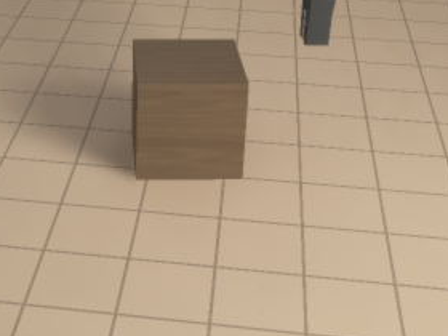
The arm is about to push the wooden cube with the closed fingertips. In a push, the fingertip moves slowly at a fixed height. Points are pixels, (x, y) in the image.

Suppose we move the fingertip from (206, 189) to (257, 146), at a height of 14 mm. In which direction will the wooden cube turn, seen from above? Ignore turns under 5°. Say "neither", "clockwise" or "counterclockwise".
counterclockwise
